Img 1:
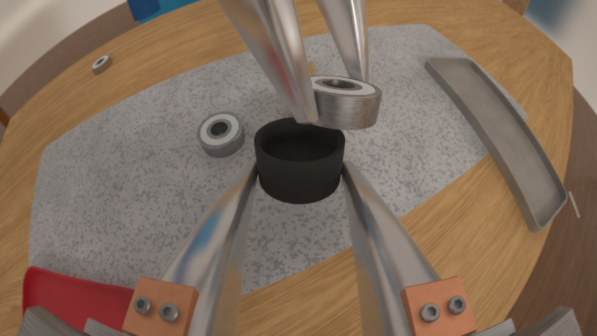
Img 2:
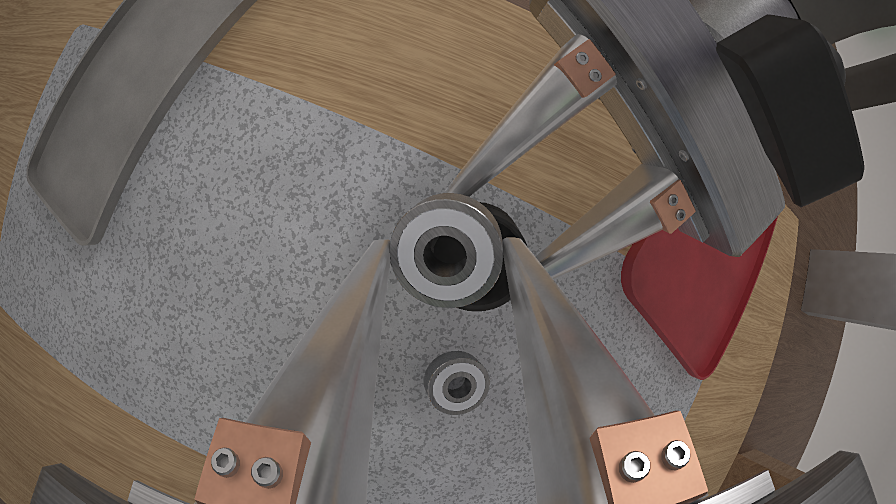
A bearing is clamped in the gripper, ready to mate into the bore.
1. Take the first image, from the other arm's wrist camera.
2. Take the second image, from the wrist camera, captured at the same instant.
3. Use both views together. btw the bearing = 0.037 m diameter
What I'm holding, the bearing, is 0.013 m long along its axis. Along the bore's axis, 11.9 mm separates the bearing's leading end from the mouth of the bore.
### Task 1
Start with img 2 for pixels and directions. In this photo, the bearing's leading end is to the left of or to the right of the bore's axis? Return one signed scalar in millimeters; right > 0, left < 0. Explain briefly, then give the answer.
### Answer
Leading end at (449, 244), bore at (477, 264)
Gap along the axis ≈ 11.9 mm
Pushed straight in, it lands at (451, 235)
Its miss has a component of 26.4 px left
Scale that way ≈ 2.57 px/mm
Offset = 26.4 / 2.57 = 10.3 mm
Answer: -10.3

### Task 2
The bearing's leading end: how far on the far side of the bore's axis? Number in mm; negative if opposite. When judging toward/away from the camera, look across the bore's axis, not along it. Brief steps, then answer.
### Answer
Img 2: leading end at (449, 244), bore at (477, 264)
Img 1: leading end at (335, 112), bore at (299, 136)
Let g be the gap along the axis, d the offset away from img 2's camera, and s the offset to the right in img 2
s ≈ -10.3 mm
In img 2 it looks -7.9 mm out along the axis: 0.35 g + 0.93 d + 0.1 s = -7.9
In img 1 it looks 10.6 mm out along the axis: 0.86 g + 0.31 d - 0.39 s = 10.6
Solving: g = 11.9 mm, d = -11.9 mm
Answer: -11.9

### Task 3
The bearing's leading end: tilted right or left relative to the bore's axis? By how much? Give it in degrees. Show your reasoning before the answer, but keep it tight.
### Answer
Leading end at (449, 244)
10 mm back along its center line: (446, 253)
If it were straight, that would be at (448, 253)
The difference has a component of 2.7 px left
At about 3.07 px/mm, that's 2.7 / 3.07 = 0.9 mm
Its tail end leans asin(0.9 / 10) = 5° that way, so its leading end points right
Answer: 5 deg right
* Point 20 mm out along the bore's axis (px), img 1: (299, 95)
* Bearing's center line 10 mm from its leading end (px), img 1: (338, 90)
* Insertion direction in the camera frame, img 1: [0.00, 0.81, 0.59]
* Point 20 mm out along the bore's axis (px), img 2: (479, 284)
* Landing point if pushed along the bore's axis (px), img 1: (333, 135)
